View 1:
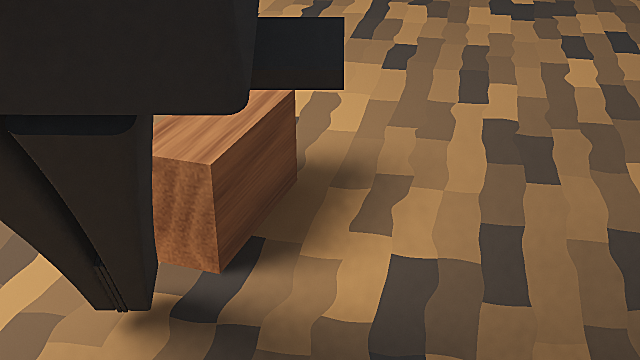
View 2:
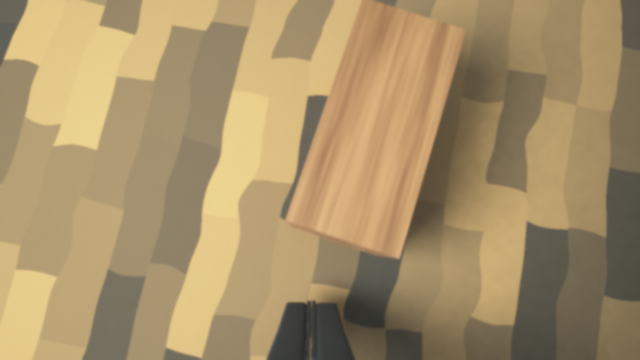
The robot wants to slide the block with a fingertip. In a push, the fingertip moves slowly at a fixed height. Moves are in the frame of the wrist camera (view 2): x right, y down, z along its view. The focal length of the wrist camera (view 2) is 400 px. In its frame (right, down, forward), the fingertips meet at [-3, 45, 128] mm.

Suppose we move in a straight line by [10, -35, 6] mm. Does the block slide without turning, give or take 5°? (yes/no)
yes

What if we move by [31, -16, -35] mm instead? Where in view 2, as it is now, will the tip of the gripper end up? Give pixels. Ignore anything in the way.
[443, 307]
